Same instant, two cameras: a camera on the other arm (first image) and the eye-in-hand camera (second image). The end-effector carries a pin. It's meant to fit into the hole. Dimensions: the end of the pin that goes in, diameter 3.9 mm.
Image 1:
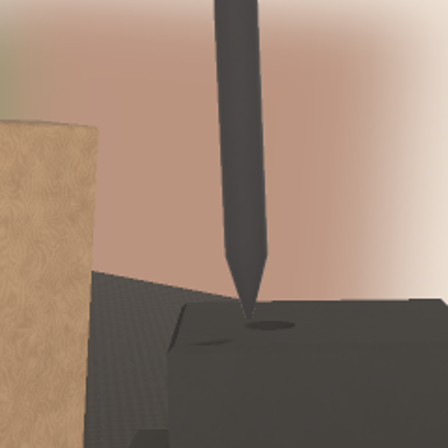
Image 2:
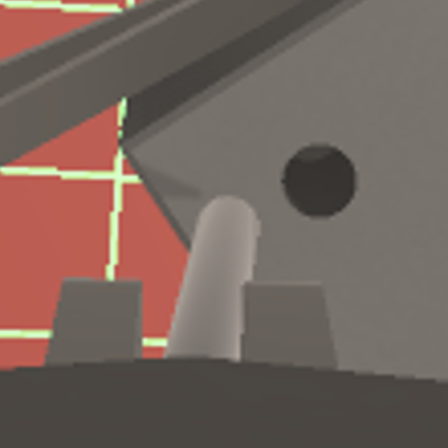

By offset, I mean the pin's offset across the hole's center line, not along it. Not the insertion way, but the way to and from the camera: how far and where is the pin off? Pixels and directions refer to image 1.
6 mm too close to the camera
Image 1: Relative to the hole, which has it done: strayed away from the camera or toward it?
toward
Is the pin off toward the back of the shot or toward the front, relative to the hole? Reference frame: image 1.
Toward the front
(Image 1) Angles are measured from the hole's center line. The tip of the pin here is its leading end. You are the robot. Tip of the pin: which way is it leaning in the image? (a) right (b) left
a
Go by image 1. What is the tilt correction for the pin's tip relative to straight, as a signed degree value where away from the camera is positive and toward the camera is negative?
-2.1°
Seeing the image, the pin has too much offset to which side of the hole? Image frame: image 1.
The left
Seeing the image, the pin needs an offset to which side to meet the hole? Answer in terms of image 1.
The right
